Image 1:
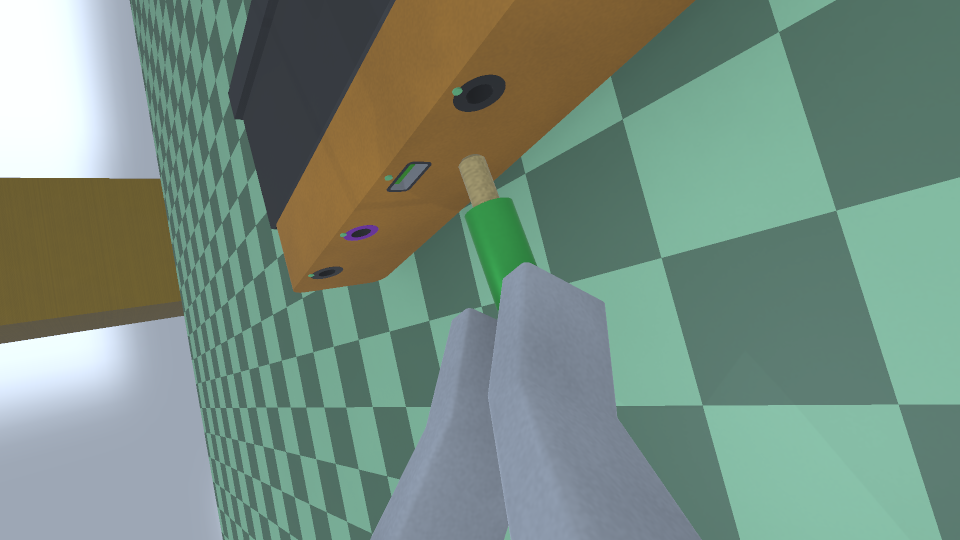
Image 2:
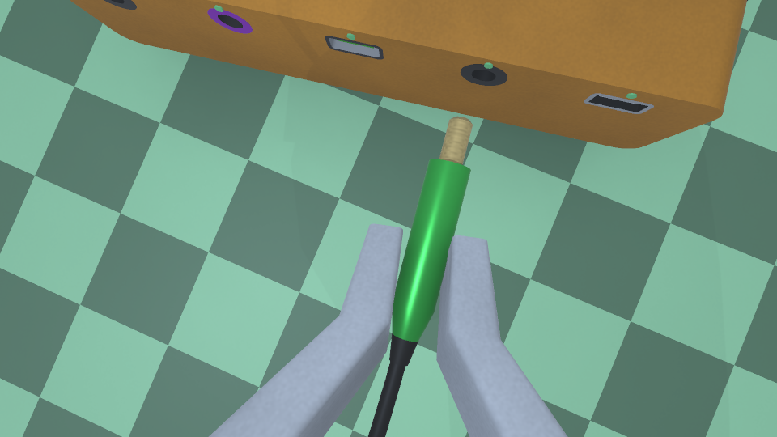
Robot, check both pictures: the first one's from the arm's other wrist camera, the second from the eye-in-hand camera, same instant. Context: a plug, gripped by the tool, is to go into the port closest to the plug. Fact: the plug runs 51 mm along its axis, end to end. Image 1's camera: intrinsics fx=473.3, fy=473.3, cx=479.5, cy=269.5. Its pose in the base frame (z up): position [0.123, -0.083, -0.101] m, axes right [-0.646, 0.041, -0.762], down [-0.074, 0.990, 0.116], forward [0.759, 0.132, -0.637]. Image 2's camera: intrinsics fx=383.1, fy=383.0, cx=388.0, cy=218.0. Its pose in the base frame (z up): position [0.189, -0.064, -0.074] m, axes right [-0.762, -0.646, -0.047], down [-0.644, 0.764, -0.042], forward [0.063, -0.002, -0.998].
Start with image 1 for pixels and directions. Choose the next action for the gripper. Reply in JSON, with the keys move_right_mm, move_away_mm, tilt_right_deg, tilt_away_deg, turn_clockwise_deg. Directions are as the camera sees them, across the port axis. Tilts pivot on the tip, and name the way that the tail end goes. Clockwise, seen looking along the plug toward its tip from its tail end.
{"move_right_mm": 6.4, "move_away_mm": 2.2, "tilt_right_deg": 1, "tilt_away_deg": -1, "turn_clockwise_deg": 0}
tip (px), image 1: [470, 159]
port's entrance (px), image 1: [479, 94]
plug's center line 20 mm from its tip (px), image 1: [504, 252]
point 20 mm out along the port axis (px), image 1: [512, 178]
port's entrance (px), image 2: [483, 75]
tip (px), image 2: [461, 119]
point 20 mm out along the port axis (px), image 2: [465, 154]
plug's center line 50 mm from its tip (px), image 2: [406, 331]
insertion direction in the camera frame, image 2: [0.23, -0.97, 0.03]
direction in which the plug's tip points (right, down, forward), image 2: [0.25, -0.97, 0.02]
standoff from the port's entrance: 13.8 mm
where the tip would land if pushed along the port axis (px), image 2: [475, 61]
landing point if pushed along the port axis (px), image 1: [448, 100]

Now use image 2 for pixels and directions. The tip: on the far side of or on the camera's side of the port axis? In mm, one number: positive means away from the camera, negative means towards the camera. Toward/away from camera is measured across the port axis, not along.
-6.2

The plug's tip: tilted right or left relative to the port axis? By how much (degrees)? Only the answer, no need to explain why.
right, 1°
